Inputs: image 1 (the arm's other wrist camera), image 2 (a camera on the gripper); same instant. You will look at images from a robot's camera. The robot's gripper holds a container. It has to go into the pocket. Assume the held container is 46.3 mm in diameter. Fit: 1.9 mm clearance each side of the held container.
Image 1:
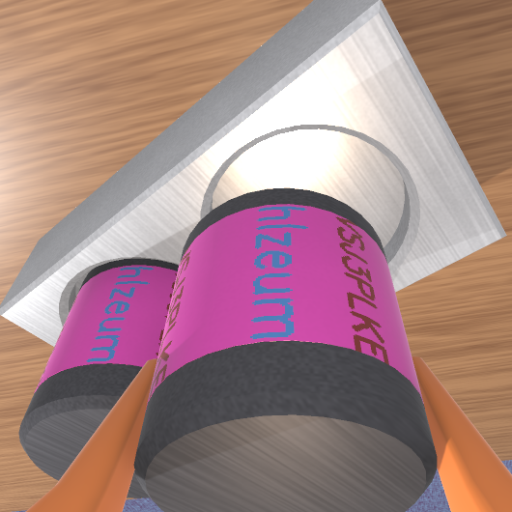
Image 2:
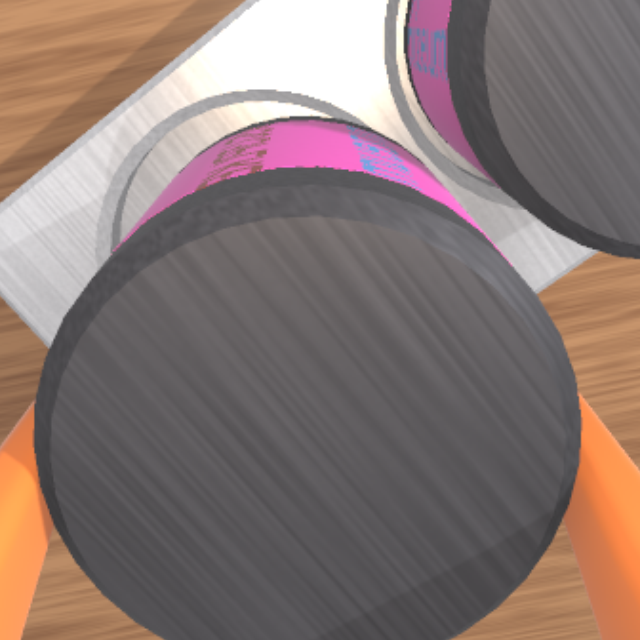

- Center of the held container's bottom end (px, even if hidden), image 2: [305, 277]

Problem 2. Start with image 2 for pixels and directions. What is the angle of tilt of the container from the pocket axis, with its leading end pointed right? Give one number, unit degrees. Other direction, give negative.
0
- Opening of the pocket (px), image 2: [263, 260]
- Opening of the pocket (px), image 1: [309, 231]
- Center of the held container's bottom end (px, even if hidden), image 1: [283, 273]

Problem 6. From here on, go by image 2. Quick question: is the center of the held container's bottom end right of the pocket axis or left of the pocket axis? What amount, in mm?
6.5 mm right

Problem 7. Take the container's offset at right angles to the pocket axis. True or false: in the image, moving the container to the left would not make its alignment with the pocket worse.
True
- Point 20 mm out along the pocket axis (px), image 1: [313, 284]
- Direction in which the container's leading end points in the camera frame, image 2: [0.00, -0.29, 0.96]

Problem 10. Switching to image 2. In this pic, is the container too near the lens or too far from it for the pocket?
Too near

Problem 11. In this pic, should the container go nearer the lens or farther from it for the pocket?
Farther

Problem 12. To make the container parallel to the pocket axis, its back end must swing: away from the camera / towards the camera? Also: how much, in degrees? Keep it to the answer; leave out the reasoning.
0°
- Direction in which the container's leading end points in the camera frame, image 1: [-0.01, -0.71, 0.71]
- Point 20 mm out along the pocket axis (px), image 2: [257, 301]
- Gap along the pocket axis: 14.2 mm
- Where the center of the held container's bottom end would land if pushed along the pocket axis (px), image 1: [282, 236]
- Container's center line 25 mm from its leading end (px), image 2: [306, 343]
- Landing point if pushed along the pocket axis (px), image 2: [305, 250]

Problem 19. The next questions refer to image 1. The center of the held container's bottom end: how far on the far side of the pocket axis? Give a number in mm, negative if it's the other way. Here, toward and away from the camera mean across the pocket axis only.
1.3

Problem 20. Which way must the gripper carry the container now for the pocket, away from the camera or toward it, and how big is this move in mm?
Toward the camera, 1.3 mm.
